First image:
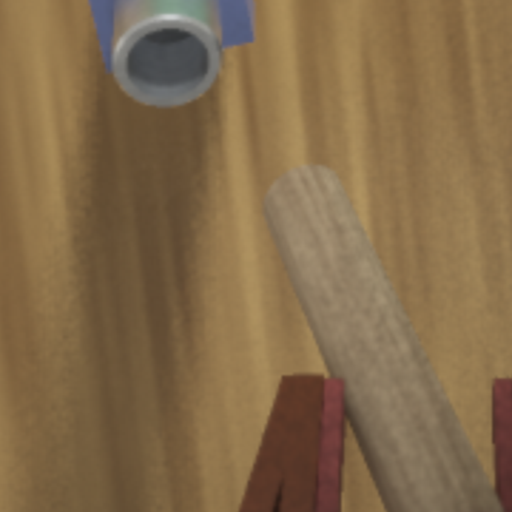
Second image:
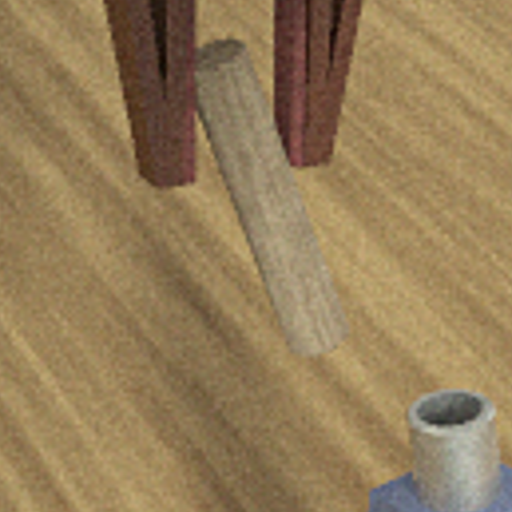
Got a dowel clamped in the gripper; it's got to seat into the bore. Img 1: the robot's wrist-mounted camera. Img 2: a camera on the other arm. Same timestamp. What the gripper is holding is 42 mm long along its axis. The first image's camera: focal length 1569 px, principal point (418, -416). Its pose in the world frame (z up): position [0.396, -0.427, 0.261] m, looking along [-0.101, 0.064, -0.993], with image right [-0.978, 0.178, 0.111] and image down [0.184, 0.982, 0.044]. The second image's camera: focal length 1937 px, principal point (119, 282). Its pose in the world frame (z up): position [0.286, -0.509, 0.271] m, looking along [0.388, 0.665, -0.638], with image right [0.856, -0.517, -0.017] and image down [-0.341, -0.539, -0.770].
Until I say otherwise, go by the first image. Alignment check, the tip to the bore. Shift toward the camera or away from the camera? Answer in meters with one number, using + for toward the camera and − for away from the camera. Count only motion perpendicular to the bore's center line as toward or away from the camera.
0.0099
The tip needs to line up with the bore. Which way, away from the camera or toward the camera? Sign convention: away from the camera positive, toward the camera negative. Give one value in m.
-0.0099
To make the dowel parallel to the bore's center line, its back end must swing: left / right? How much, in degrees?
Left, 12°
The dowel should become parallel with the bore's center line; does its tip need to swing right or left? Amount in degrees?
Right, 12°
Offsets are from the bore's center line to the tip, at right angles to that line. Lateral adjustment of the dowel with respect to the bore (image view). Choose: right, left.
Left
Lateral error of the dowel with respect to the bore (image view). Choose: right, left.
Right
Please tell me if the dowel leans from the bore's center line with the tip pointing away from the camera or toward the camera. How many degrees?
0°
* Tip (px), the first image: (301, 197)
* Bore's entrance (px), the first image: (167, 63)
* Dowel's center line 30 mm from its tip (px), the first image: (406, 428)
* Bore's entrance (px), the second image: (450, 409)
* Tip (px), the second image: (319, 338)
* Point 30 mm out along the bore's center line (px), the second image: (426, 197)
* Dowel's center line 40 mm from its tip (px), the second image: (218, 72)
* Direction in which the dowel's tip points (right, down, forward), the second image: [0.35, 0.81, 0.47]
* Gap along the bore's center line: 0.0108 m
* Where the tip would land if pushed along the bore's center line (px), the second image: (329, 410)
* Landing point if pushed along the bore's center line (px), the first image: (292, 127)
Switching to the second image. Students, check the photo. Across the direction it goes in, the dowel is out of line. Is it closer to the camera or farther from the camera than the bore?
Farther
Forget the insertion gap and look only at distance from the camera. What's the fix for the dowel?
Move it toward the camera.
